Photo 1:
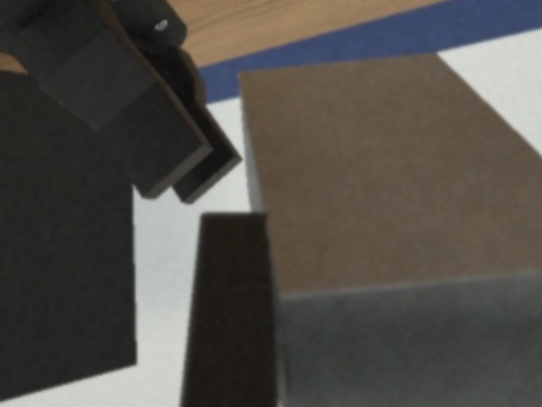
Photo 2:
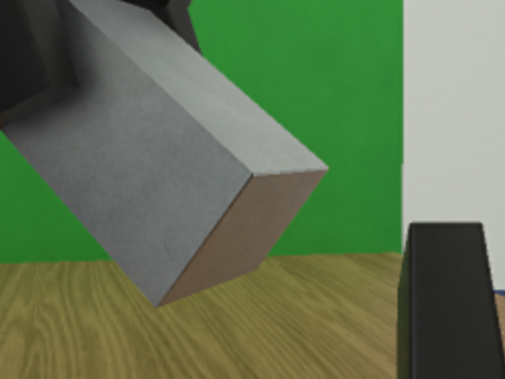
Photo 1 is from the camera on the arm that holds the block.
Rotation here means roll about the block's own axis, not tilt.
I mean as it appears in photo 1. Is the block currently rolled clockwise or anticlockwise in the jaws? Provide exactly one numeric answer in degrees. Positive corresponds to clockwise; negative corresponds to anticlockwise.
-5

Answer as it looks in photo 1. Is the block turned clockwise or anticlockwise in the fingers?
anticlockwise

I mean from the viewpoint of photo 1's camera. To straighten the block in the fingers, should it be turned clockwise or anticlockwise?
clockwise

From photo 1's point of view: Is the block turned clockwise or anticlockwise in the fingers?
anticlockwise

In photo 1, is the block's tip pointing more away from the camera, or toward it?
away
